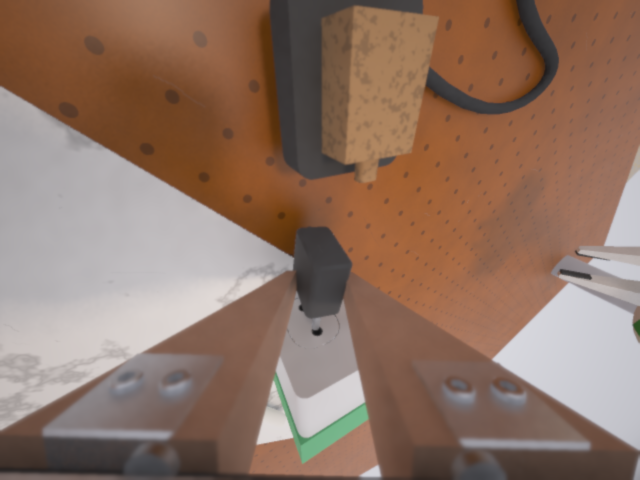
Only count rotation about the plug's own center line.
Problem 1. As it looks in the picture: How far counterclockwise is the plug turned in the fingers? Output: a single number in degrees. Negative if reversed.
+20
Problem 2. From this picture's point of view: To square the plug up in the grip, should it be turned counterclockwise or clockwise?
clockwise
